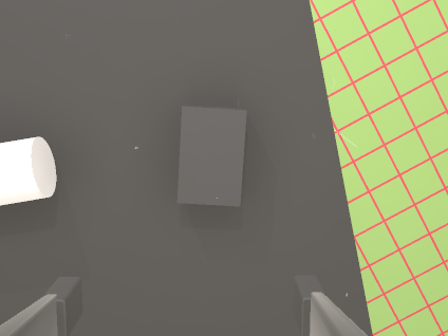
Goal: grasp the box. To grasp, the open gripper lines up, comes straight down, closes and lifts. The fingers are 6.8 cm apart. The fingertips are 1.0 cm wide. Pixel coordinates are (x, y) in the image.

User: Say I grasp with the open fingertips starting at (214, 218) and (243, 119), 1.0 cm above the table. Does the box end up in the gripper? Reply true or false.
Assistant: false
